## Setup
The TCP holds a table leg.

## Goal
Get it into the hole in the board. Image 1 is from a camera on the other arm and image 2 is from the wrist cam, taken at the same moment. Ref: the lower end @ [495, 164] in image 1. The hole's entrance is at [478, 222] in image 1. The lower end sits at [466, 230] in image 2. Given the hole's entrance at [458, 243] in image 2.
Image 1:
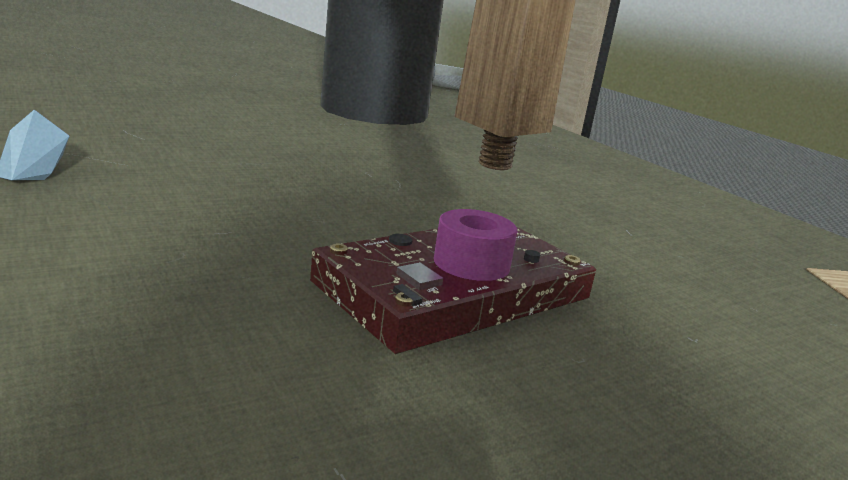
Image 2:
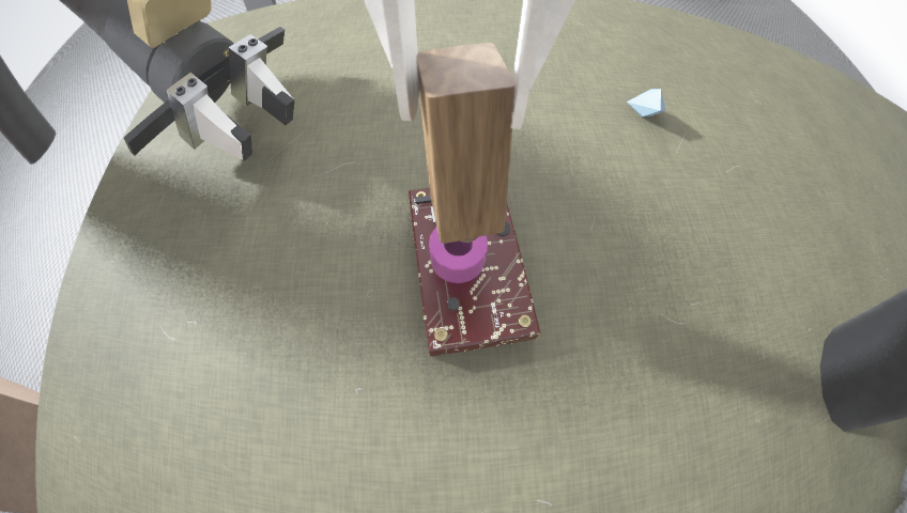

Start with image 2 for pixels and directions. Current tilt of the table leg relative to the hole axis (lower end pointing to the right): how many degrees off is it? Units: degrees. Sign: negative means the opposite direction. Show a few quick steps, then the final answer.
Lower end at [466, 230]
50 mm back along its center line: [464, 119]
If it were straight, that would be at [473, 122]
The difference has a component of 9.3 px to the left
At about 4.32 px/mm, that's 9.3 / 4.32 = 2.2 mm
Its top leans asin(2.2 / 50) = 3° that way, so its lower end points to the right
Answer: 3
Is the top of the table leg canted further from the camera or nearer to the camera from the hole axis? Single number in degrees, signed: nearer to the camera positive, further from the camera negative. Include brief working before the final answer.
If it were straight, the table leg would be seen about 30° from end-on
It's seen about 31° from end-on
Its top leans 31 - 30 = 1° further from the camera, so its lower end points nearer to the camera
Answer: -1
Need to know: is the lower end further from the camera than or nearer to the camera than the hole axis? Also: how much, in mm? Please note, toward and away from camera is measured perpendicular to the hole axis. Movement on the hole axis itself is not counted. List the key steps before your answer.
Image 2: lower end at [466, 230], hole at [458, 243]
Image 1: lower end at [495, 164], hole at [478, 222]
Let g be the gap along the axis, d the offset away from image 2's camera, and s the offset to the right in image 2
s ≈ 2.7 mm
In image 2 it looks 4.3 mm out along the axis: 0.47 g + 0.88 d - 0.02 s = 4.3
In image 1 it looks 16.9 mm out along the axis: 0.94 g - 0.19 d + 0.28 s = 16.9
Solving: g = 16.4 mm, d = -3.8 mm
Answer: 3.8 mm nearer
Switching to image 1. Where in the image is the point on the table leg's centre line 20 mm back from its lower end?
[508, 94]
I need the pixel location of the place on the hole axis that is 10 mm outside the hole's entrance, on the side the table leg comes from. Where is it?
[484, 189]
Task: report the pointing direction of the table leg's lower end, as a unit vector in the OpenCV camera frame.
[-0.13, 0.90, 0.42]
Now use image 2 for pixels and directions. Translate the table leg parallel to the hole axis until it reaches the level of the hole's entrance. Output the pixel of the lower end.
[465, 252]
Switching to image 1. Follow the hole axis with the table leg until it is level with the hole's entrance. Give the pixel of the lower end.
[485, 218]
